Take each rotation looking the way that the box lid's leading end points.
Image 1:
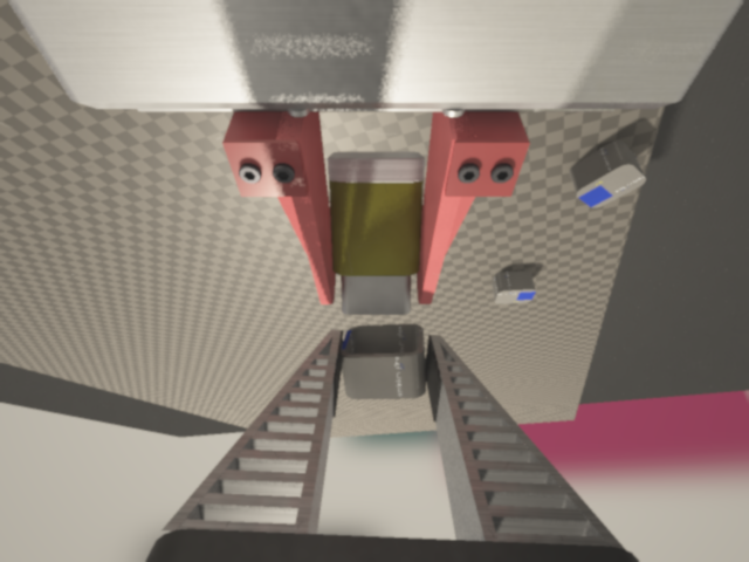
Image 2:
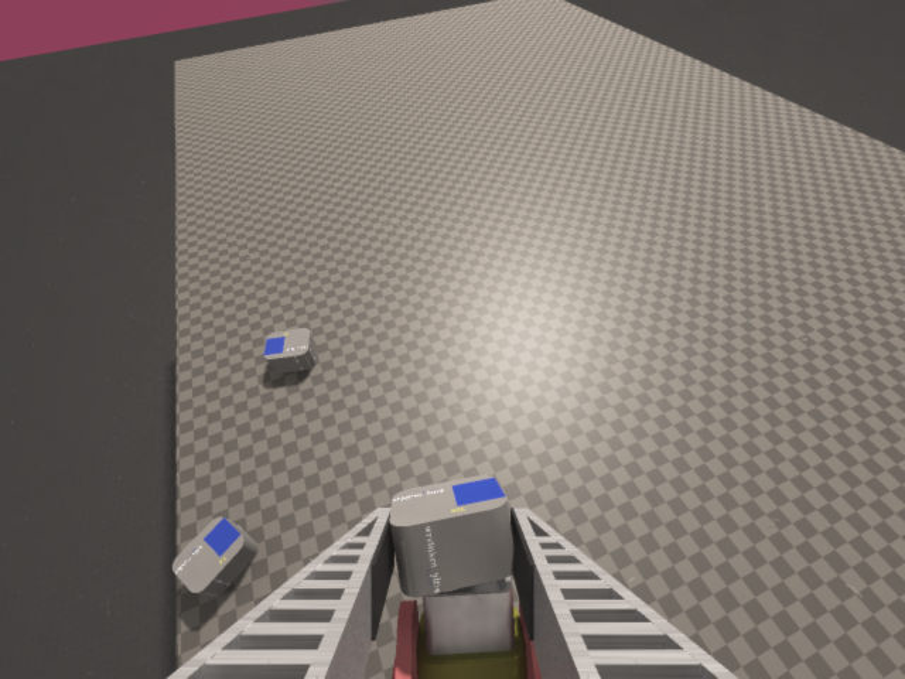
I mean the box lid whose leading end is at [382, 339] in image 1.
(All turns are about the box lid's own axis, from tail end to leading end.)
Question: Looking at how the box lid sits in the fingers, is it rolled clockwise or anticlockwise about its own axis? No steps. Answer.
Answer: Anticlockwise

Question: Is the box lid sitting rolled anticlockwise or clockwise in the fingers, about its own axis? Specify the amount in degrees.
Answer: 6° anticlockwise
